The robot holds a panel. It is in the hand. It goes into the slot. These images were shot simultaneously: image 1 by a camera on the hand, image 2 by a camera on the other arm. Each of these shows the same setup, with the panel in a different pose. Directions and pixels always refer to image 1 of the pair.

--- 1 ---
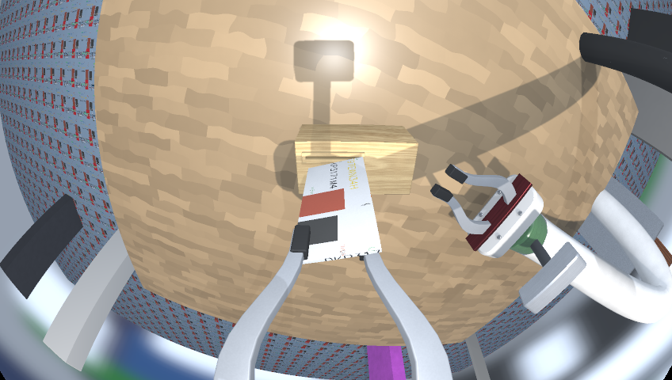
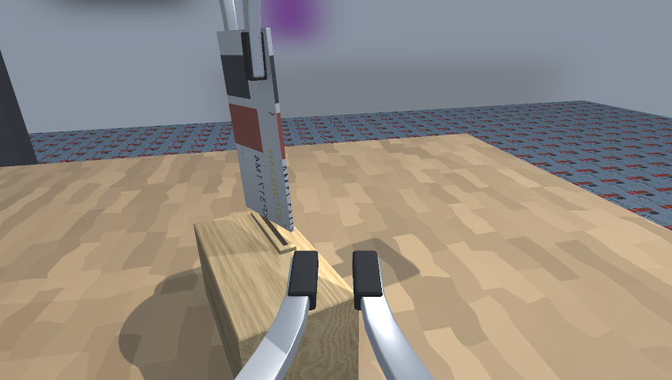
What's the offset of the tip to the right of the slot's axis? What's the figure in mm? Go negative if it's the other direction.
1.9
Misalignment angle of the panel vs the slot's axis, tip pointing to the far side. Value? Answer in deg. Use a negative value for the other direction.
-2
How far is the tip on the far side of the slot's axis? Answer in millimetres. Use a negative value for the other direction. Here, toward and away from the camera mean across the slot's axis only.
1.7
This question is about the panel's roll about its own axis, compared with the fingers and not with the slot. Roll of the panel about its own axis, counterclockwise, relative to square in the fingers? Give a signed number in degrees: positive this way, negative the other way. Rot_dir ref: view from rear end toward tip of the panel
14

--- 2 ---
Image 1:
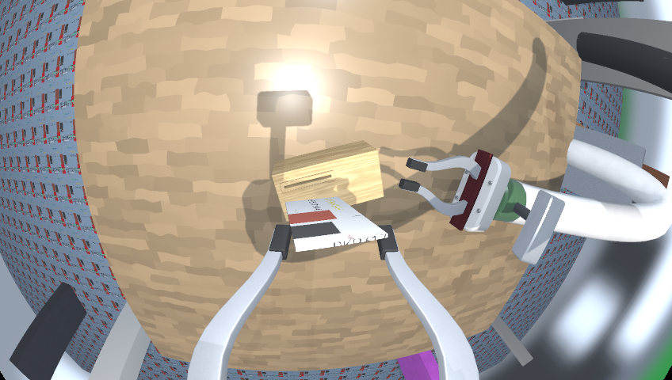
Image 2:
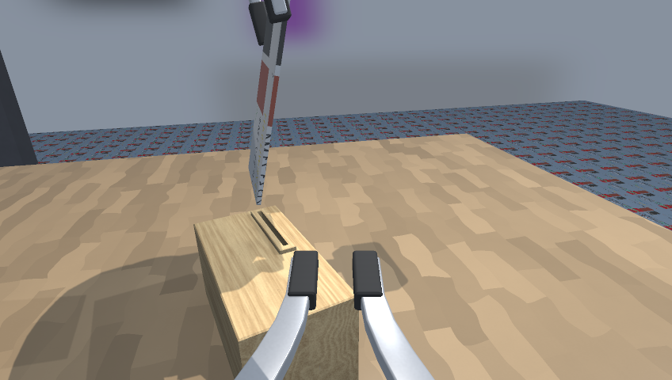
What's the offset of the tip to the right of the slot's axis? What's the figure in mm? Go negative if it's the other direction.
0.5
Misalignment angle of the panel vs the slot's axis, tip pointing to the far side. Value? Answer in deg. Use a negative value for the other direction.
11
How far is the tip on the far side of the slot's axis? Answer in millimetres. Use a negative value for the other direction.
7.2
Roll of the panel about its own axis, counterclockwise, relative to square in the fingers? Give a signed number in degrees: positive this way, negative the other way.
3

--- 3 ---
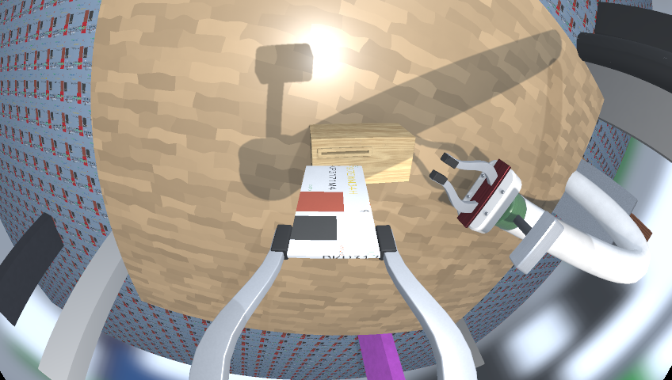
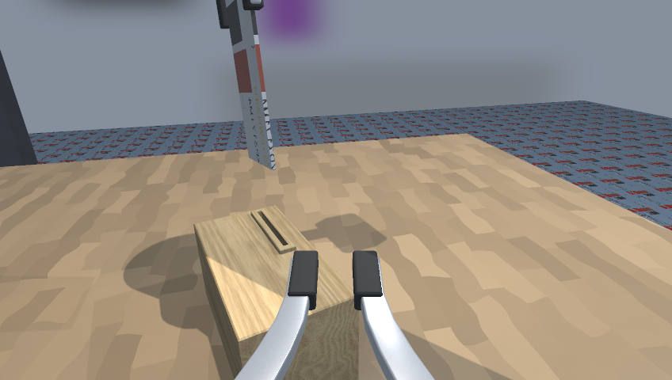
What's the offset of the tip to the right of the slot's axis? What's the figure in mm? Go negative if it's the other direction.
-13.5
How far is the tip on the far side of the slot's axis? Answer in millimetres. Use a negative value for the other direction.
-6.8
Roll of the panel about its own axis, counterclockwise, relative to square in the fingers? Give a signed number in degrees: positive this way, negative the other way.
0

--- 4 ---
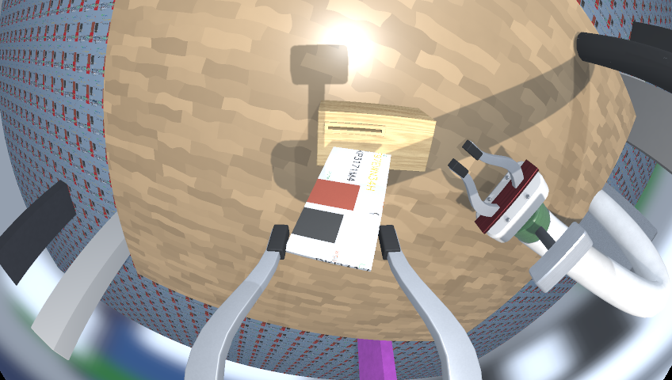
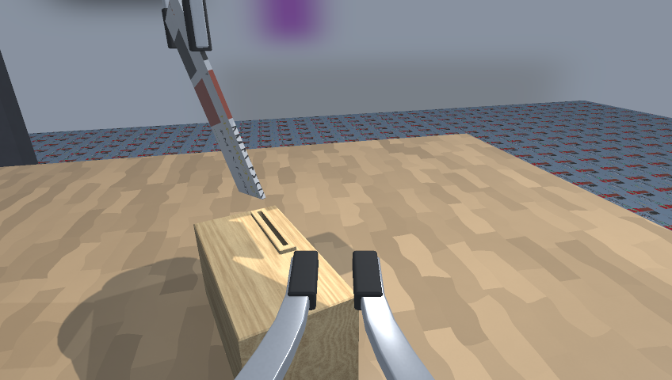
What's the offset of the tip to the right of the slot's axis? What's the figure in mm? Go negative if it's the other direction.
0.5
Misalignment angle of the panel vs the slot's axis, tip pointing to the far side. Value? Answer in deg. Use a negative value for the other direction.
-7
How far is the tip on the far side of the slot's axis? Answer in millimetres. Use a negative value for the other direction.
11.0
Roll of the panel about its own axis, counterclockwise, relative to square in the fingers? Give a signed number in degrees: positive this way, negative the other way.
2

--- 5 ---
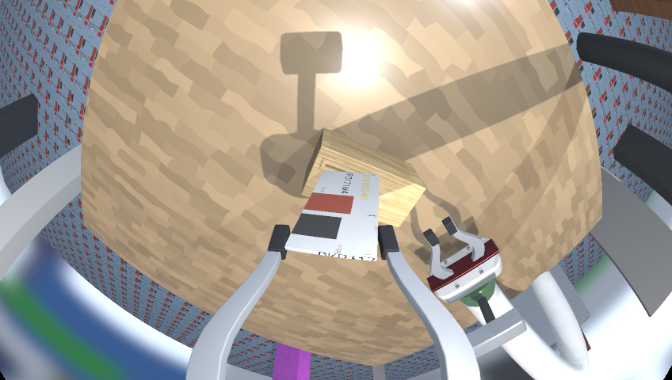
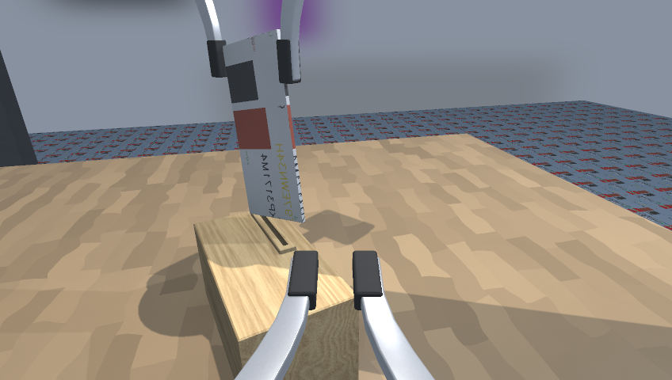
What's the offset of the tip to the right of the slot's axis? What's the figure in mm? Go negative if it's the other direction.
0.8
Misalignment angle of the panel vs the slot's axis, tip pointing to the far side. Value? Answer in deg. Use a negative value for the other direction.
5
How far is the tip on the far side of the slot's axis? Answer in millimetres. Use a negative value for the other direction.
-3.5
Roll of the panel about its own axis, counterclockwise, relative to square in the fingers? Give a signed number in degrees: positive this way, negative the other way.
0

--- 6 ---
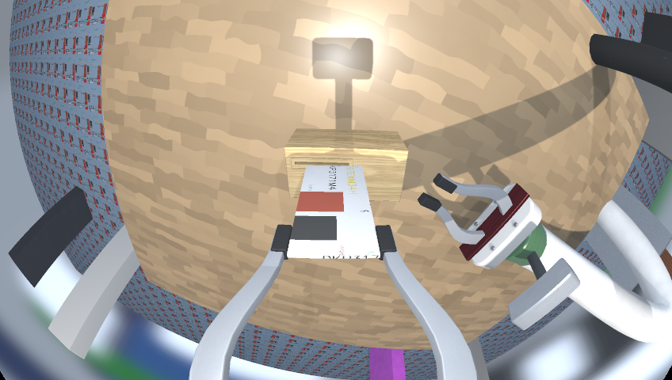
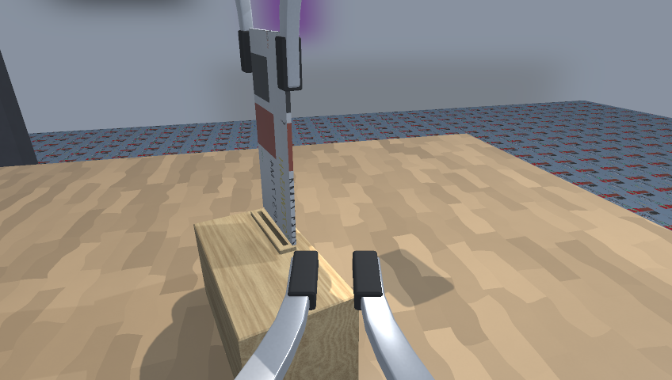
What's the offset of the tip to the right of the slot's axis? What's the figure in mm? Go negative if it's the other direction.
10.5
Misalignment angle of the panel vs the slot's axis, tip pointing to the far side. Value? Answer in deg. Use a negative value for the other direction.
1
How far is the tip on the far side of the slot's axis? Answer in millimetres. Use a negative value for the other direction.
-2.6
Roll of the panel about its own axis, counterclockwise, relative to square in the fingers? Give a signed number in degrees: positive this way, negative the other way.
0
